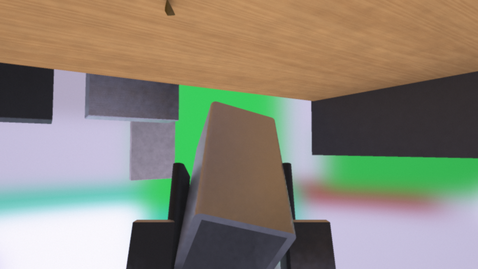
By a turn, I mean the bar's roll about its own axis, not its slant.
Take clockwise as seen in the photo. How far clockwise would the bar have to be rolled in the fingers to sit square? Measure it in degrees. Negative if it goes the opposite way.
-19

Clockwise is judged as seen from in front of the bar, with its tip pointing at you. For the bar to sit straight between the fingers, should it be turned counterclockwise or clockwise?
clockwise

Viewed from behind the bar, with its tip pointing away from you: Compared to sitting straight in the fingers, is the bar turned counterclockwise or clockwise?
clockwise
